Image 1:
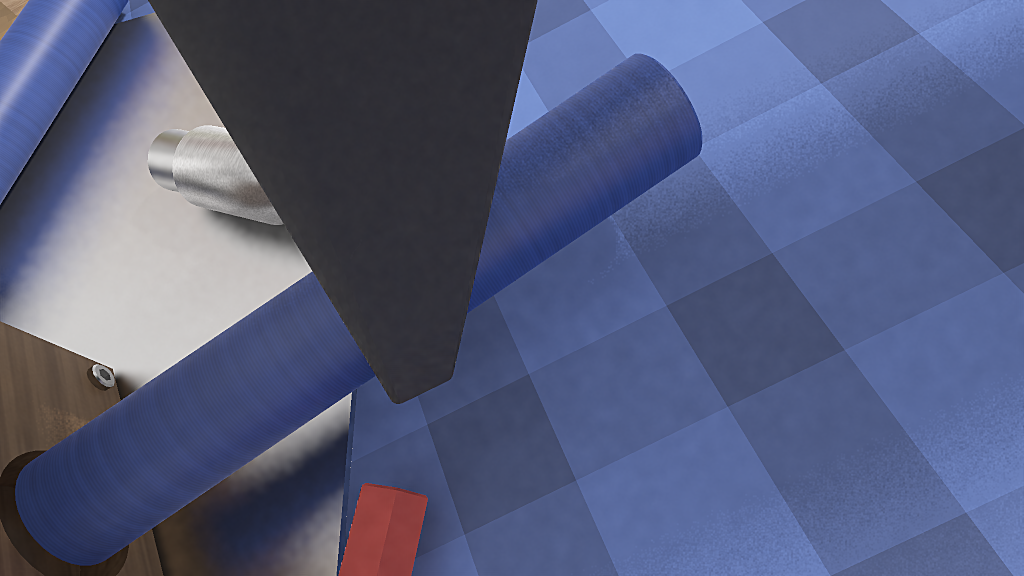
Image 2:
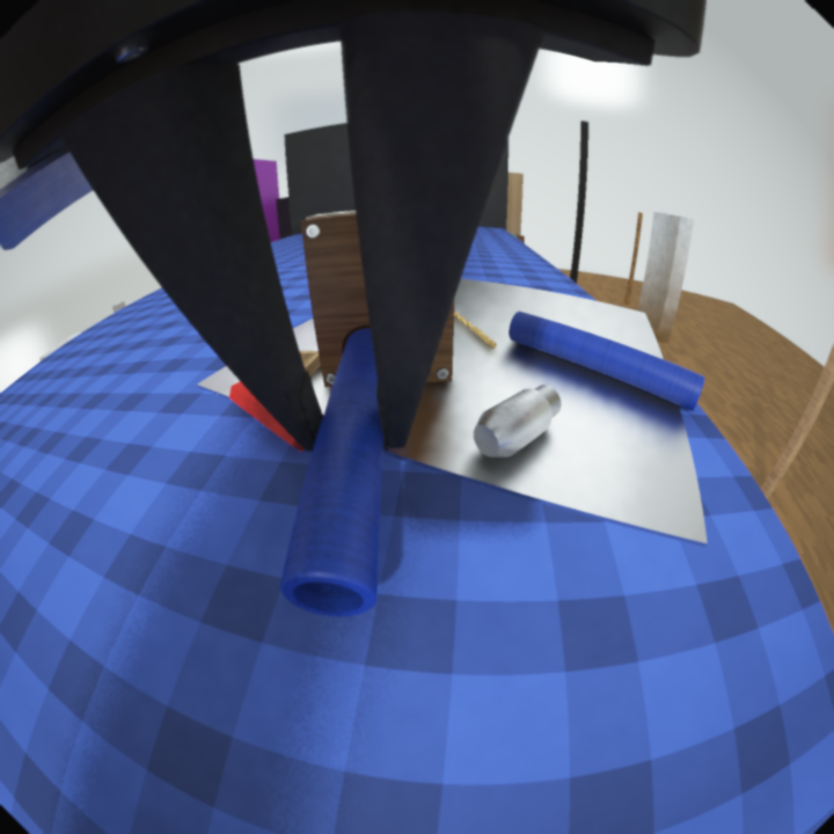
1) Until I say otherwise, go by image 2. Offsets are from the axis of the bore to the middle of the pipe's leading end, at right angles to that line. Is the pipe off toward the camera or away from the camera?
toward the camera
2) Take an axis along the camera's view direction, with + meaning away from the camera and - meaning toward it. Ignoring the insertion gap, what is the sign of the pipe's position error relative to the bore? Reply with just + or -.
-
